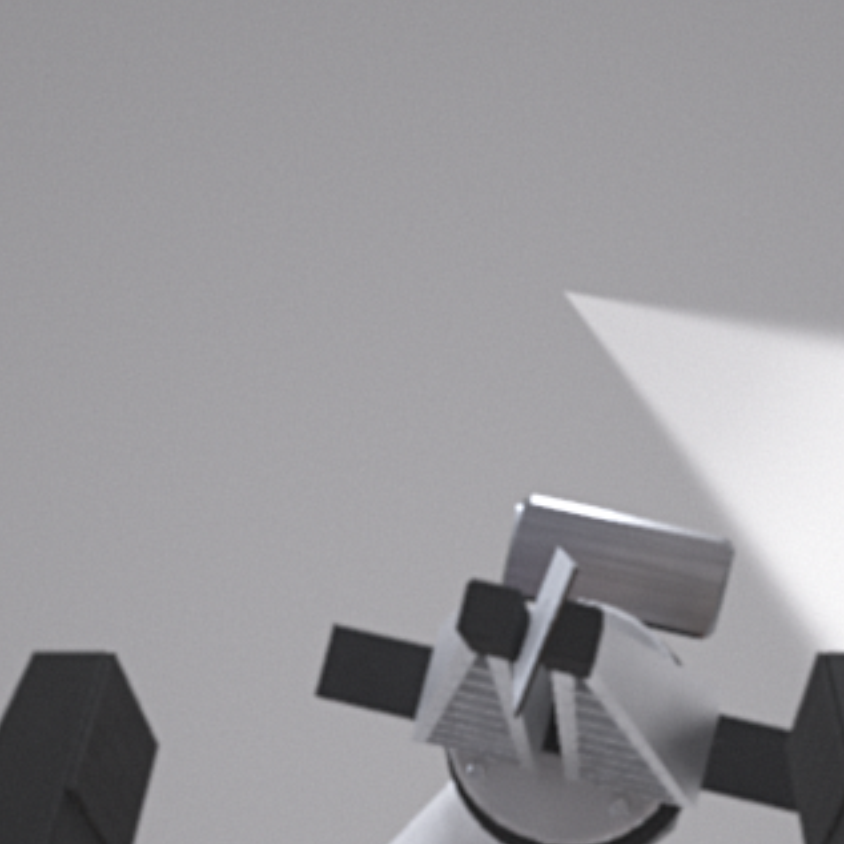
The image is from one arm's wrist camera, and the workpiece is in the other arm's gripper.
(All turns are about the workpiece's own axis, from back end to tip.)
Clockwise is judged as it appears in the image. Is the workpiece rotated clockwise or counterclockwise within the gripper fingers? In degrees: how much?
Clockwise, 10 degrees
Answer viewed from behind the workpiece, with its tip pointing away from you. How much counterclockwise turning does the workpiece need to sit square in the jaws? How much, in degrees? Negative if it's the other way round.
-10
